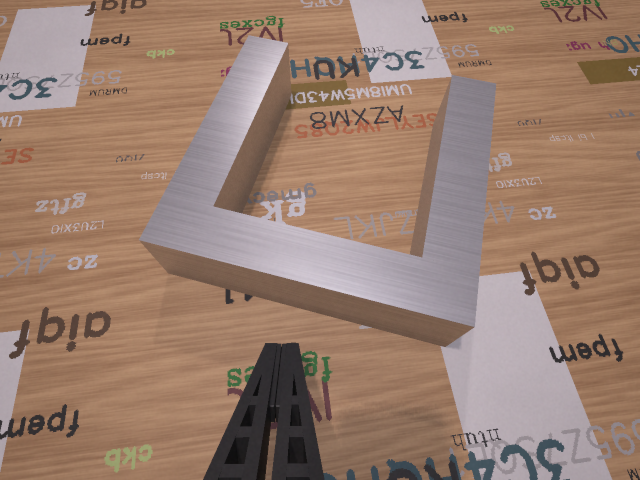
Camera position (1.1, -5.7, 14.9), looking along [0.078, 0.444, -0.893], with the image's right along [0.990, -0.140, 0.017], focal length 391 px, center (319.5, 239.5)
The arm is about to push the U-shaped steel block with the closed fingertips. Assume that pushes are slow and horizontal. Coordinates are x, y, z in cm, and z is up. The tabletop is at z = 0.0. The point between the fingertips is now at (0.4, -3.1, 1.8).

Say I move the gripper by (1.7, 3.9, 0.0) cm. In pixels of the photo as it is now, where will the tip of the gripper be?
(317, 239)

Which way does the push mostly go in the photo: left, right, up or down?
up

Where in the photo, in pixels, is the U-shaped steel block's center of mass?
(330, 197)

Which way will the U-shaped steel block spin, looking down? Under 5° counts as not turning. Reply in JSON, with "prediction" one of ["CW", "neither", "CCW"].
{"prediction": "neither"}

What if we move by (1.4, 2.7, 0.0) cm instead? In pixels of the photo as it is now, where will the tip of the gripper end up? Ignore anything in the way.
(312, 269)
